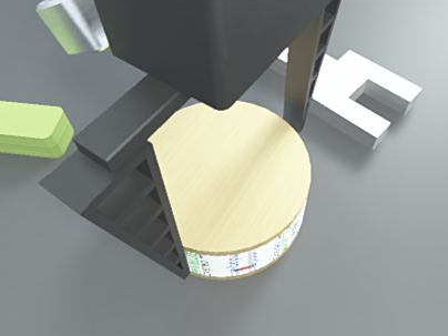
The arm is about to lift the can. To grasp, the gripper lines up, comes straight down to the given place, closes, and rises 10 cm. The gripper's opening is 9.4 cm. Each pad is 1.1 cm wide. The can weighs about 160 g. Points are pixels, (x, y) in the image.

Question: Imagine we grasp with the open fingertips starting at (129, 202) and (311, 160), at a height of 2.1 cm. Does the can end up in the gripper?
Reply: Yes.
